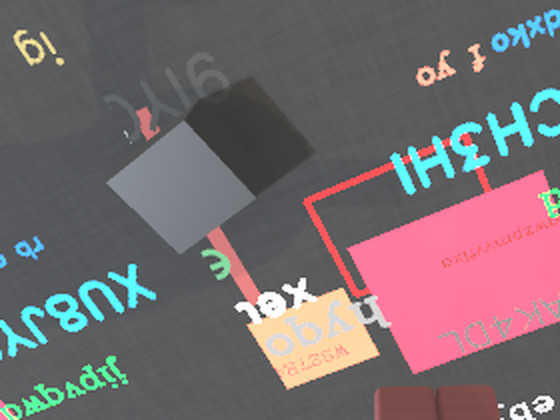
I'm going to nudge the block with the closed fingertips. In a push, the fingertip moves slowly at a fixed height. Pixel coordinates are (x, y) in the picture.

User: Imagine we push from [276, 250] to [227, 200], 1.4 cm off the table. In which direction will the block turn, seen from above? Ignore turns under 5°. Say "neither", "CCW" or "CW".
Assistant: CCW
